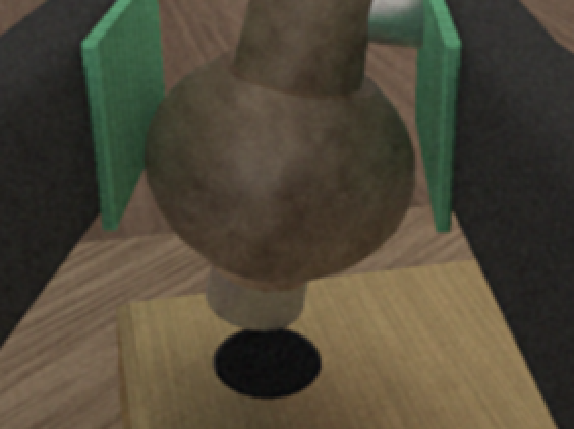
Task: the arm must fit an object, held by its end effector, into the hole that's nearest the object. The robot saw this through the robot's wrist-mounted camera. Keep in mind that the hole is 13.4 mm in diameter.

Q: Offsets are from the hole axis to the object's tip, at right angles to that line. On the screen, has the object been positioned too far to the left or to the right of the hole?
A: It has been positioned too far to the left.
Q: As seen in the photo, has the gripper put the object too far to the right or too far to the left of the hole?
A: It has put it too far to the left.
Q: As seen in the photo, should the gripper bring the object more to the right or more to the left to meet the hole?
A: It should bring it more to the right.
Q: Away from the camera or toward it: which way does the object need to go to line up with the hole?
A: toward
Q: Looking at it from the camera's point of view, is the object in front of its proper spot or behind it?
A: behind
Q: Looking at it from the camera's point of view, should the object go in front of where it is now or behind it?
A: front
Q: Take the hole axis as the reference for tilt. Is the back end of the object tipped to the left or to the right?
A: right
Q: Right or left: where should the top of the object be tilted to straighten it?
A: left
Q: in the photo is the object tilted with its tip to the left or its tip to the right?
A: left
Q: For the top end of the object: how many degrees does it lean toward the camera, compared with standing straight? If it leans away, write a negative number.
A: -4.6°
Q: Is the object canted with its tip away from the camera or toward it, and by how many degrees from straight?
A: Tip toward the camera, 4.6°
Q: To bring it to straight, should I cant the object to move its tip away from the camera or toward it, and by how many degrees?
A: Tip away from the camera, 4.6°
